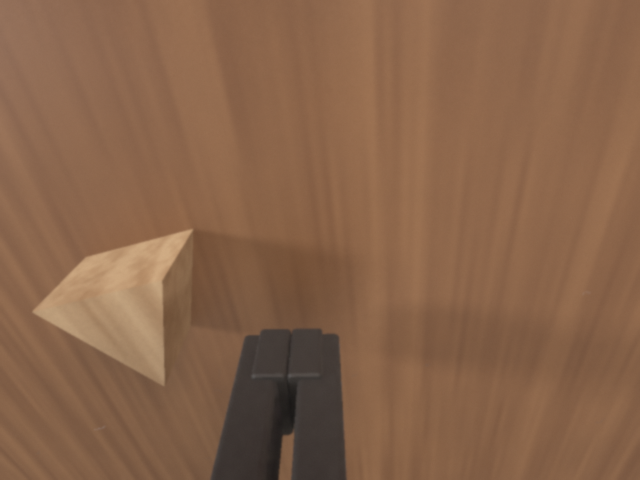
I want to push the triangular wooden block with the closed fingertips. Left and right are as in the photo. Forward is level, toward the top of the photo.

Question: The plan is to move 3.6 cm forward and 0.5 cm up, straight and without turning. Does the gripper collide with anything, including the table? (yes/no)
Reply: no

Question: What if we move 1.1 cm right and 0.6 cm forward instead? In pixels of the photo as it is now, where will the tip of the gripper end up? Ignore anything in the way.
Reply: (335, 344)

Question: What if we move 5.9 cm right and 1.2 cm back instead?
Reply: (497, 388)
